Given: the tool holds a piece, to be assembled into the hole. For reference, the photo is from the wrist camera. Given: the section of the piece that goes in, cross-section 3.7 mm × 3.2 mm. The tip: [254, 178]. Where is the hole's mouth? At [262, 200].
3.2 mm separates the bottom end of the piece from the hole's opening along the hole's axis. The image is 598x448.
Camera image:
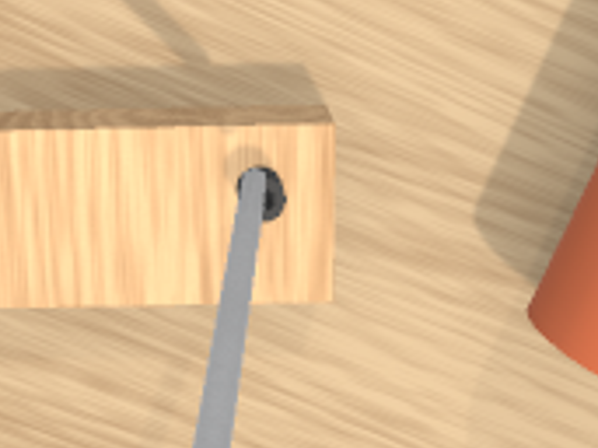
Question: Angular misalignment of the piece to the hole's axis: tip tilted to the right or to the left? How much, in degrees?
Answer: 9° right
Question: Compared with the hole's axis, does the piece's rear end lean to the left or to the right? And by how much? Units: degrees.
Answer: 9° left
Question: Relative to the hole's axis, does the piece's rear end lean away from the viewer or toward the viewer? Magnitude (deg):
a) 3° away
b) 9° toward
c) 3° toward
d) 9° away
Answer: a
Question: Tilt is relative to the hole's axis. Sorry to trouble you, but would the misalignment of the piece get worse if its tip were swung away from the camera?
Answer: No
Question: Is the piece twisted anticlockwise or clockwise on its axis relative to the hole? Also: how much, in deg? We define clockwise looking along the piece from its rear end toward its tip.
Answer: Can't tell exactly from this view: somewhere between 31° clockwise and 4° anticlockwise. A closer look or another angle would help.
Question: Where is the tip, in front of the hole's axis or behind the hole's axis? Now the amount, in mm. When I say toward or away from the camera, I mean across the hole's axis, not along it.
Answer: 5 mm in front
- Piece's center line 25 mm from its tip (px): [241, 262]
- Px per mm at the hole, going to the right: 6.8
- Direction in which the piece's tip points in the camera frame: [0.16, -0.32, 0.94]
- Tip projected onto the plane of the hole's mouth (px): [253, 170]
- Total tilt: 10°
